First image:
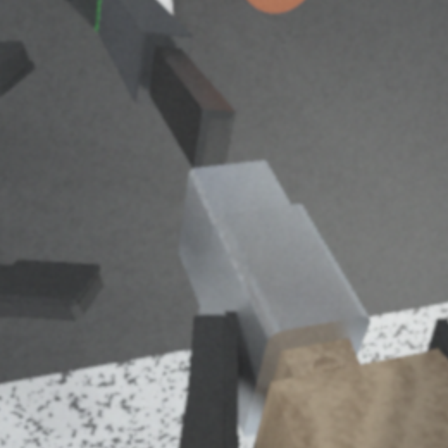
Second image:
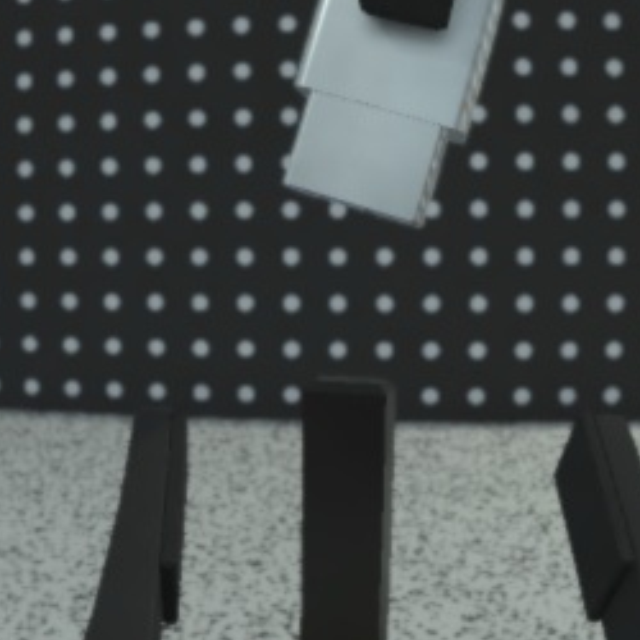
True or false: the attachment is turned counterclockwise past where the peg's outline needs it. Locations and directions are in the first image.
True

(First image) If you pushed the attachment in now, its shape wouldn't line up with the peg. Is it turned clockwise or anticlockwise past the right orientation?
It's turned anticlockwise past it.

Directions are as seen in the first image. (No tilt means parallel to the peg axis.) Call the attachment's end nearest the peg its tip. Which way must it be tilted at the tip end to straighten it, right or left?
right

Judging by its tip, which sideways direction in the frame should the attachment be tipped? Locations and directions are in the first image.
Right

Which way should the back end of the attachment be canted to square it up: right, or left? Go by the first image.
It should be canted left.

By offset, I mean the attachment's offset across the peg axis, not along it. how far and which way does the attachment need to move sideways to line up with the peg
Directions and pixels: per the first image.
8 mm right

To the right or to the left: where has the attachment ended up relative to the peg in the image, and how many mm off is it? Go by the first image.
To the left, 8 mm

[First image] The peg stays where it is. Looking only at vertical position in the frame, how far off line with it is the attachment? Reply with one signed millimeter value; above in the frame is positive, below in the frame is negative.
-2 mm

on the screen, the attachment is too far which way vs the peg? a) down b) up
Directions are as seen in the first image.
a

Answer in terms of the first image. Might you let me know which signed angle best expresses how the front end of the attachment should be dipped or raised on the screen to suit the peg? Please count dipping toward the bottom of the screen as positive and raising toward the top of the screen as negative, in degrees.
+17°

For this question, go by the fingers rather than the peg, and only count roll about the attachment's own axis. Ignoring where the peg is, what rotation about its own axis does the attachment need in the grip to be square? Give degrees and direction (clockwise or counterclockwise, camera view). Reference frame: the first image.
5° counterclockwise
